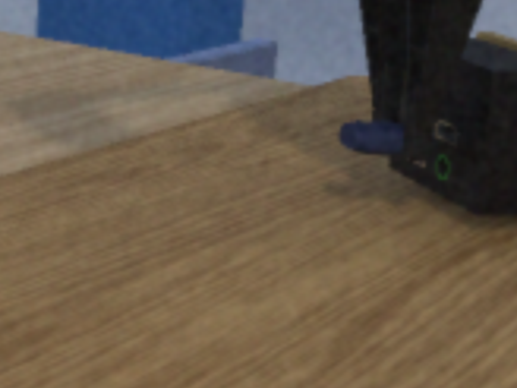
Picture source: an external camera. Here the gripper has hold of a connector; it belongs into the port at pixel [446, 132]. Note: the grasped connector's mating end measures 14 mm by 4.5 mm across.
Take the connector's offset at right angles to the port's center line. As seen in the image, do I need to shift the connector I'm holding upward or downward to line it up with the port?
upward
